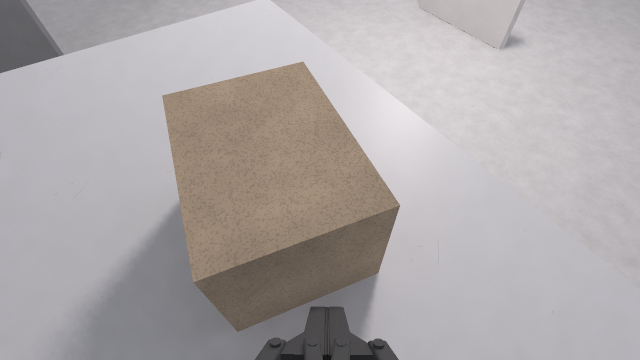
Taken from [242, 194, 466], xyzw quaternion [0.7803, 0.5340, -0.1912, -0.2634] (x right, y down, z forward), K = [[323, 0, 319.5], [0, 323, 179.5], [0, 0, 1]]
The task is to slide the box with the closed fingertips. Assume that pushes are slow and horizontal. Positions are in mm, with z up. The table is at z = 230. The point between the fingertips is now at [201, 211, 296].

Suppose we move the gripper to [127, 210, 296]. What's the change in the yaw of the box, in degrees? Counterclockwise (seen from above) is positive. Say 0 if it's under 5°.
0

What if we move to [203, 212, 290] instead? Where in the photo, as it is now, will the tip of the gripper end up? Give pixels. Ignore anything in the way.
[330, 325]
